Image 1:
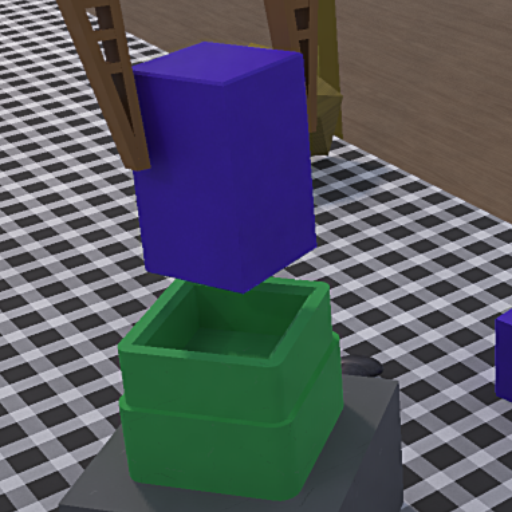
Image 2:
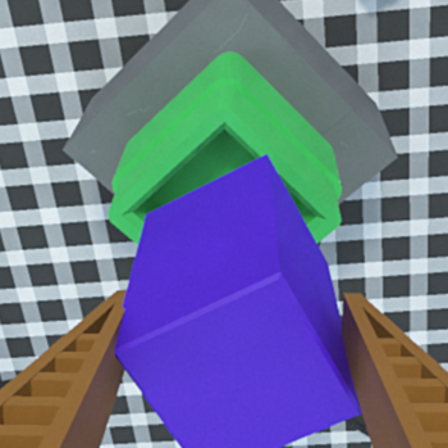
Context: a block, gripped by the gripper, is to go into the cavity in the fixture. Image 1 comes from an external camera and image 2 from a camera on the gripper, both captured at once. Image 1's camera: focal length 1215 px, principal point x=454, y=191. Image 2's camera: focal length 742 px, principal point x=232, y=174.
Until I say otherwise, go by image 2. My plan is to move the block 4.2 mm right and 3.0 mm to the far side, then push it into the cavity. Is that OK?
No. That move goes the wrong way. Tilt the block's tail end 4° to the far side, pivoting on its tip. Twist it 16° counterclockwise, as seen from its tail end. Move the block 4.2 mm left and 3.0 mm to the far side. Then guide it straight in.

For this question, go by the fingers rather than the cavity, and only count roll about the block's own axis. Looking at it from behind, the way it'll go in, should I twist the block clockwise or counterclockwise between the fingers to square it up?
clockwise

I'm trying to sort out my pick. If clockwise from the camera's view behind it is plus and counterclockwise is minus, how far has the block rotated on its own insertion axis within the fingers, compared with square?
-29°
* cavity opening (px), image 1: x=227, y=314
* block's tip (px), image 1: x=232, y=261
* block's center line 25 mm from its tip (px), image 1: x=224, y=179
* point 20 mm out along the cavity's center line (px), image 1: x=221, y=253
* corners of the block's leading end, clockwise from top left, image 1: x=149, y=272, x=223, y=231, x=313, y=249, x=243, y=294
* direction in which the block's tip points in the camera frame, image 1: [0.03, 0.94, 0.35]
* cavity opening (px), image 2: x=224, y=217
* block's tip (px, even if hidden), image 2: x=238, y=237
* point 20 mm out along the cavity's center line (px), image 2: x=220, y=256
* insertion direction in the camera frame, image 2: [0.03, -0.44, 0.90]
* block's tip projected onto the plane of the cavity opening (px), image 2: x=239, y=209
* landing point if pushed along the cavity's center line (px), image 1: x=237, y=306
